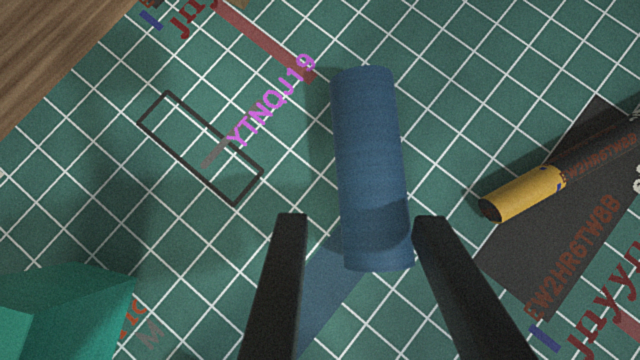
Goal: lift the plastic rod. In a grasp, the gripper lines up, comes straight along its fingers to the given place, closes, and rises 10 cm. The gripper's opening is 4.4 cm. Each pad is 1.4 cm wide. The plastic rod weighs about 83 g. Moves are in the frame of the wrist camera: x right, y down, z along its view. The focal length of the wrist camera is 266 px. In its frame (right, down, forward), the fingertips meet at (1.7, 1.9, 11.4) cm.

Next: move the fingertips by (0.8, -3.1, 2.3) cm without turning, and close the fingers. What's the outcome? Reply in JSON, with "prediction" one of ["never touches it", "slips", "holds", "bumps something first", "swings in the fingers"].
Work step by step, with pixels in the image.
Open fingertips: (326, 156) and (412, 157)
Their height above the table: 2.1 cm
Way in: clear.
The fingers overlap it by 2.1 cm from their tips.
Width at the pads: 3.4 cm
Once gripped, the pads press on it about 10° from head-on.
Weight: about 83 g
Center of mass: (369, 169)
The pads can hold that.
Answer: {"prediction": "holds"}
